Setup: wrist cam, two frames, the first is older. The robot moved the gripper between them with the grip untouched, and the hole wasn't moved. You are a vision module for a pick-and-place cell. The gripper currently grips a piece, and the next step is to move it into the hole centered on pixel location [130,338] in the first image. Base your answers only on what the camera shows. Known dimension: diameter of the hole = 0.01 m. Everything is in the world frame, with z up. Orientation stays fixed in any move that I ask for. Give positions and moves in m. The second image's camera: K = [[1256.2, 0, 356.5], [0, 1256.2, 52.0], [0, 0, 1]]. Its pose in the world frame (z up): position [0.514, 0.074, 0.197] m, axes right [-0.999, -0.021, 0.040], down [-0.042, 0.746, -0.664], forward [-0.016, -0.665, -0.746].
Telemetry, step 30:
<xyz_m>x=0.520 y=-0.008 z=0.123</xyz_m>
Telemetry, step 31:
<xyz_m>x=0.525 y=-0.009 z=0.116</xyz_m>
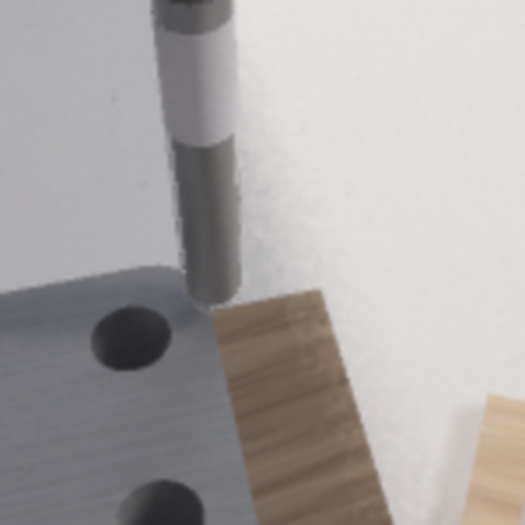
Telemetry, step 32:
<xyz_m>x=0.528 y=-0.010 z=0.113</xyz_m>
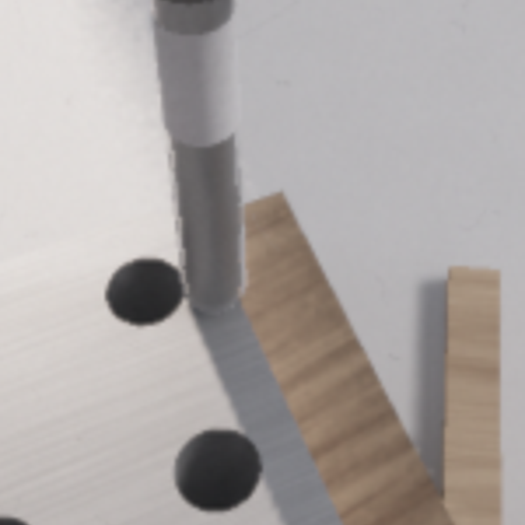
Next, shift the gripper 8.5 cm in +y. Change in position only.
x=0.000 y=0.085 z=0.000
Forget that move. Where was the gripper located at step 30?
x=0.520 y=-0.008 z=0.123
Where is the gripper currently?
x=0.528 y=-0.010 z=0.113
